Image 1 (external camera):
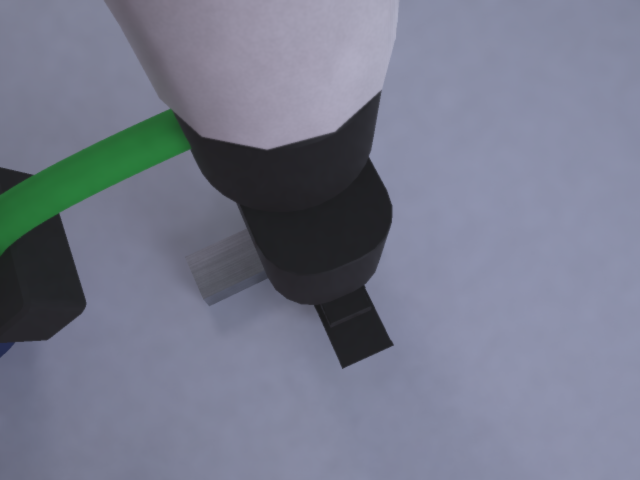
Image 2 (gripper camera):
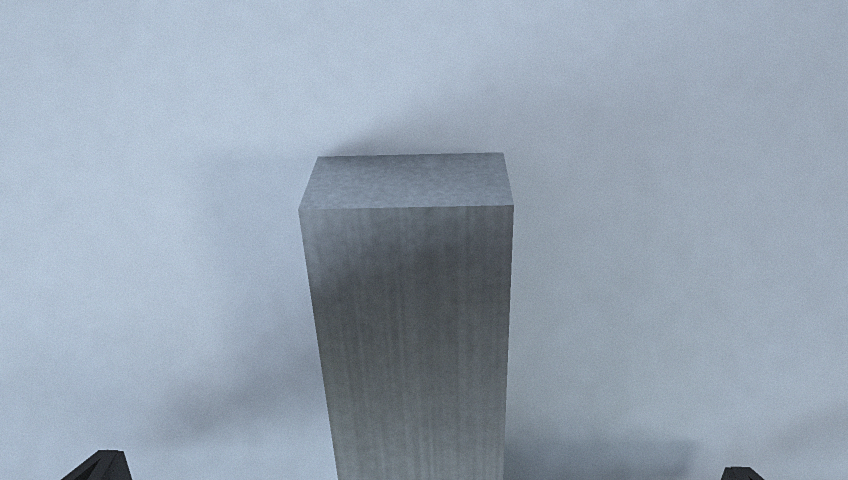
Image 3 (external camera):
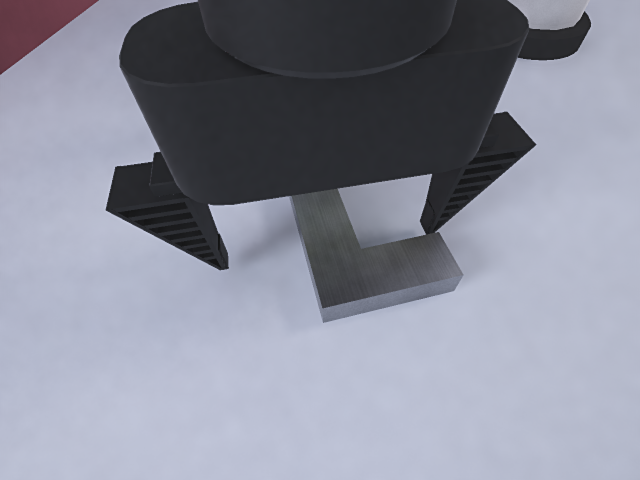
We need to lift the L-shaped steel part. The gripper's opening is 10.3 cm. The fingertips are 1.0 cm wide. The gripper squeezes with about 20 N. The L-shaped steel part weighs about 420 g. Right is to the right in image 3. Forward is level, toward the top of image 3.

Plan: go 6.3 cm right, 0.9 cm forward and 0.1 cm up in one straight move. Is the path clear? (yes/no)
no
